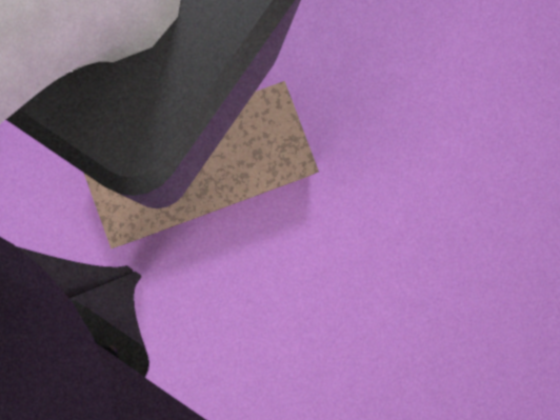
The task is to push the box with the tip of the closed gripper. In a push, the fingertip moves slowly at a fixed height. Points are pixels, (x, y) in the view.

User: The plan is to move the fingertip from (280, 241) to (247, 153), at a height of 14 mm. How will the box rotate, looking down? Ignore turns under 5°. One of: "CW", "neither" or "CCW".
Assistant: CCW
